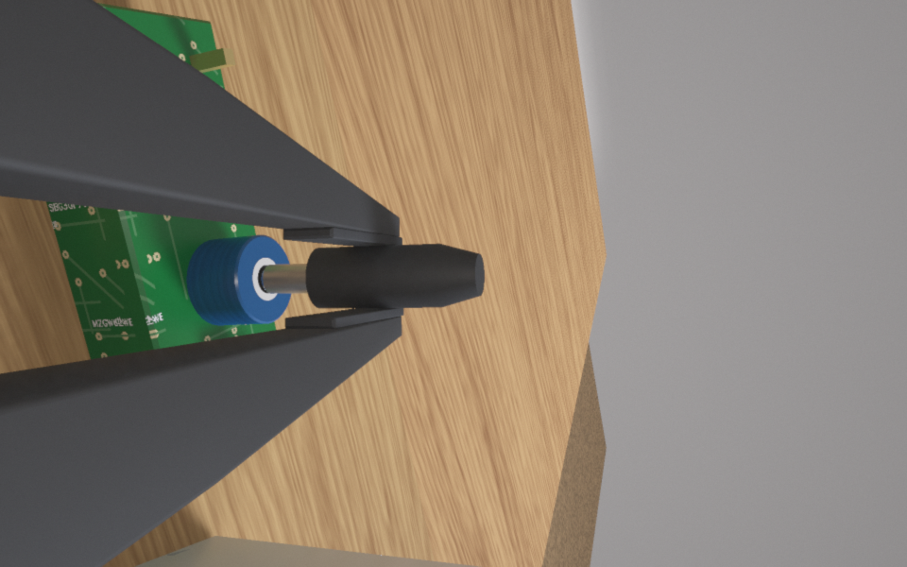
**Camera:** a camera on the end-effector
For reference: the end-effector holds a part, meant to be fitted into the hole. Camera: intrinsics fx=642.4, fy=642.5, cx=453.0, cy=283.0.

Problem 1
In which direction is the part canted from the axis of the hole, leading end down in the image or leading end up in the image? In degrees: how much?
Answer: 2 degrees up
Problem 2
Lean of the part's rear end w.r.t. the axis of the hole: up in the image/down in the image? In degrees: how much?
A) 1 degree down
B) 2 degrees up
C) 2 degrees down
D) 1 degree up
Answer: C
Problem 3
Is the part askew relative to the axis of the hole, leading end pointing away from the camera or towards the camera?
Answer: Towards
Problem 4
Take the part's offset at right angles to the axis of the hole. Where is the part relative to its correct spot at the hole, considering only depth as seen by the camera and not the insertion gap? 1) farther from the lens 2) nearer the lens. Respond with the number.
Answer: 2
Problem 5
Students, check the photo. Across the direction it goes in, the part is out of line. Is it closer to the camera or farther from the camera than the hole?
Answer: Closer
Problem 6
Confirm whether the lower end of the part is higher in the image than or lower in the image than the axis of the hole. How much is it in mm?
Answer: 0.0 mm
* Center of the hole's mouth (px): x=266, y=279
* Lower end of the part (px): x=266, y=279
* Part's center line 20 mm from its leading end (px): x=365, y=277
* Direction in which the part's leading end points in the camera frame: [-0.96, 0.02, 0.26]
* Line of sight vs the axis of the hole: 52 degrees
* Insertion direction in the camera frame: [-0.93, 0.05, 0.37]
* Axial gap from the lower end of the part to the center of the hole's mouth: 5.0 mm
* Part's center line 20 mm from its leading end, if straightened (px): x=359, y=272
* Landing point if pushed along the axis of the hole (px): x=245, y=280
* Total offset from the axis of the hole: 6.4 mm
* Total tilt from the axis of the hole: 7 degrees
